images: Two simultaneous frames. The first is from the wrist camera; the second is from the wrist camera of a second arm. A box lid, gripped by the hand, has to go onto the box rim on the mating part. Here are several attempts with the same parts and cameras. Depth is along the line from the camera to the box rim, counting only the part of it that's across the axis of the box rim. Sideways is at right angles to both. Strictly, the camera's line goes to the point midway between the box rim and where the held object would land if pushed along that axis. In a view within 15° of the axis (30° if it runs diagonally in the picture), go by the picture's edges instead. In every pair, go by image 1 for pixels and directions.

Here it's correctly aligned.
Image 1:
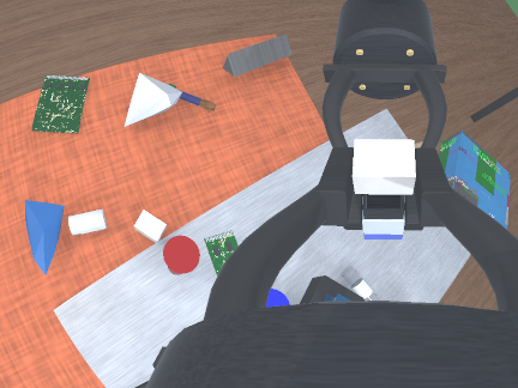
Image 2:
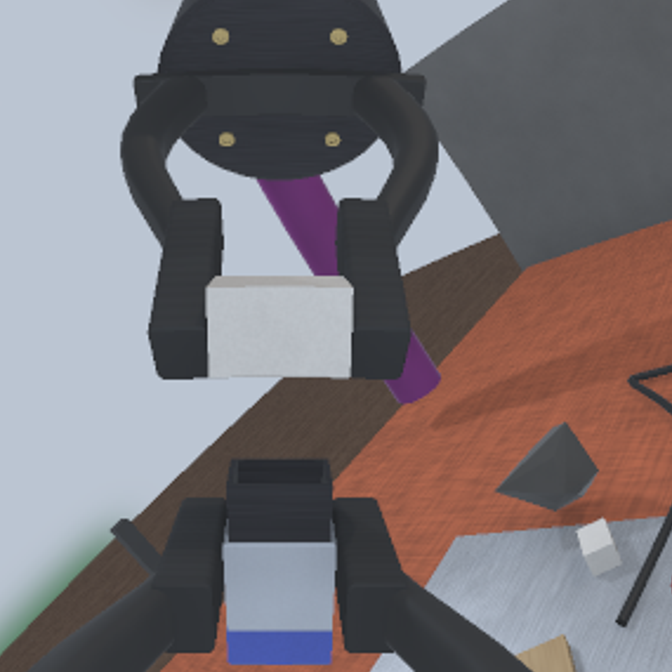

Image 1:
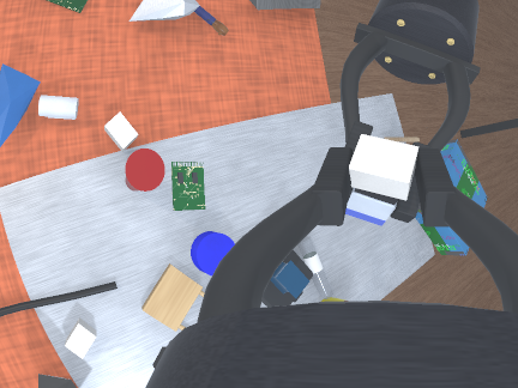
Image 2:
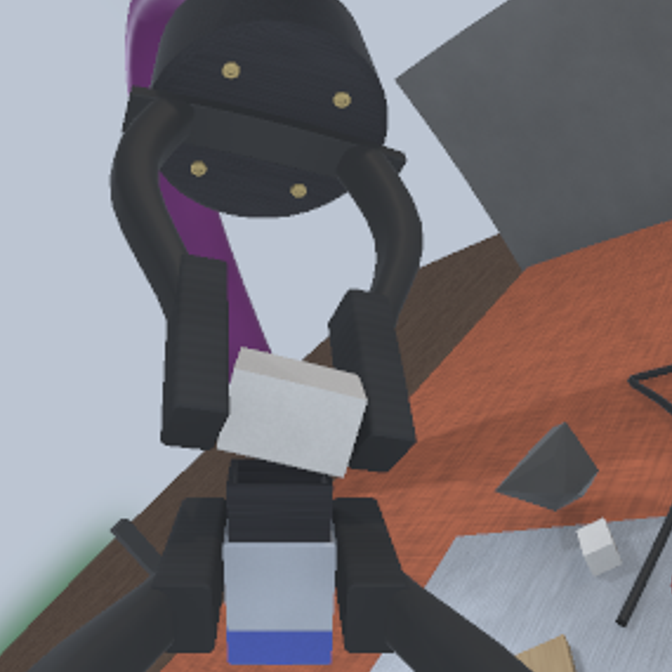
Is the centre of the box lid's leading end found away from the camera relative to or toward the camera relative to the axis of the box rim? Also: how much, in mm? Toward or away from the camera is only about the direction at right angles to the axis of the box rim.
toward, 2.6 mm

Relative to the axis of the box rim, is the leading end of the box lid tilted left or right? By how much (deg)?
right, 13 degrees
